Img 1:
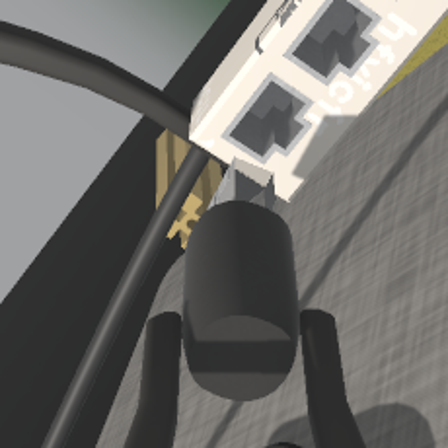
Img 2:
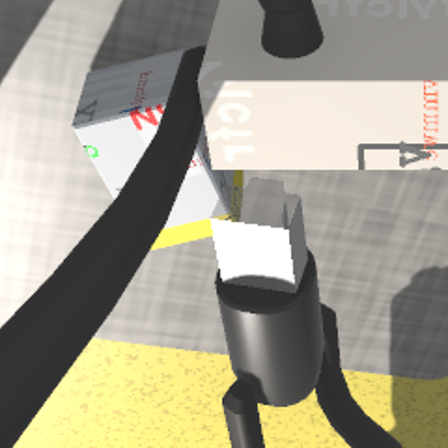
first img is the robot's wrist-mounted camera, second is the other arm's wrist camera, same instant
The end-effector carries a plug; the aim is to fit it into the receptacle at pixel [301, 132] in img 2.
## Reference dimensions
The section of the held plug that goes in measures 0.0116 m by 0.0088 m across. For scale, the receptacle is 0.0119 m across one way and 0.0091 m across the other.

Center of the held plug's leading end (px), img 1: (237, 194)

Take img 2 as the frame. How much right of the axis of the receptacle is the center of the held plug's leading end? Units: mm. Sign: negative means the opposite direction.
-7.6

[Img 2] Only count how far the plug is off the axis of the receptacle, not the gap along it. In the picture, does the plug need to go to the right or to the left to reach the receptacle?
It needs to go to the right.

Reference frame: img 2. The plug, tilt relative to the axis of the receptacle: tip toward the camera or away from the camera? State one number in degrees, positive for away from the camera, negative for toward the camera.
-1.8
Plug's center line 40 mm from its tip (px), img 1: (241, 351)
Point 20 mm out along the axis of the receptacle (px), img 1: (268, 175)
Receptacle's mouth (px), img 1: (266, 119)

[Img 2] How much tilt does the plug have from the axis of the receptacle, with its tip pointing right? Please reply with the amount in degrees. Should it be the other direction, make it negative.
-0.3
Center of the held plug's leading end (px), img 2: (255, 205)
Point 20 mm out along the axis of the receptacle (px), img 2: (311, 231)
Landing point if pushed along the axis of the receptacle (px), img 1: (238, 153)
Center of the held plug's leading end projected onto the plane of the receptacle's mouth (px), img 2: (245, 132)
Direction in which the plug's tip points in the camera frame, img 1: [-0.01, -0.55, 0.83]
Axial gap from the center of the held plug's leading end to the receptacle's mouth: 14.3 mm

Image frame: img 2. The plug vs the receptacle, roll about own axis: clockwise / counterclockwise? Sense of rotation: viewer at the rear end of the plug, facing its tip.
Counterclockwise

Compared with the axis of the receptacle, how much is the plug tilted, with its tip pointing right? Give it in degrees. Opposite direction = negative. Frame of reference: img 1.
-1.4
